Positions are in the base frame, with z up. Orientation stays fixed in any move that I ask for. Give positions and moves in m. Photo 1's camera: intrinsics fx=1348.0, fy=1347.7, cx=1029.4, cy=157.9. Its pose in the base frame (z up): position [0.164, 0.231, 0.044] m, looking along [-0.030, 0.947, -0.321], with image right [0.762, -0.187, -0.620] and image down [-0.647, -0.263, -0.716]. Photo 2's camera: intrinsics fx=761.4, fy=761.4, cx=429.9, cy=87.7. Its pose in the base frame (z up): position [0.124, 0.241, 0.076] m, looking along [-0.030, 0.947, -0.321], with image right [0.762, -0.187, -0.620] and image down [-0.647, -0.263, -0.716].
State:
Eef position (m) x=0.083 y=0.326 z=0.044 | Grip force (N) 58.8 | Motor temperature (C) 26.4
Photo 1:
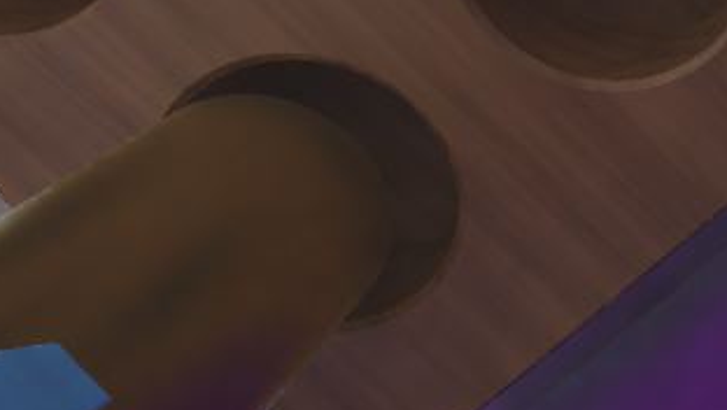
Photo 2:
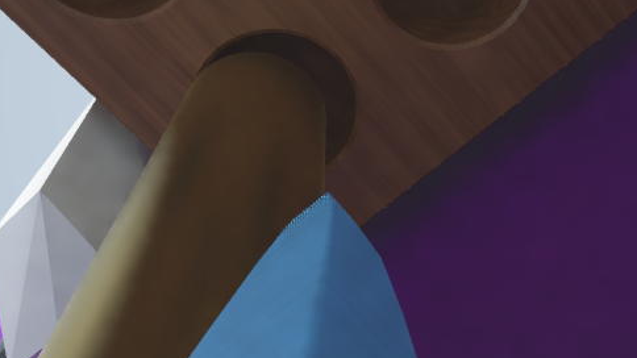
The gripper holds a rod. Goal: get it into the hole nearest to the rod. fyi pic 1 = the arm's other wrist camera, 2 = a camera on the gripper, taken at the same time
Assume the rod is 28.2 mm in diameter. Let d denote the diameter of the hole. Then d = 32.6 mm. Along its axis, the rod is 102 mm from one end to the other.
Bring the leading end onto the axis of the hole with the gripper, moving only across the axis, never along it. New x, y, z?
x=0.086 y=0.326 z=0.042

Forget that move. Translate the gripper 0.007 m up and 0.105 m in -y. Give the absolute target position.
x=0.083 y=0.221 z=0.051
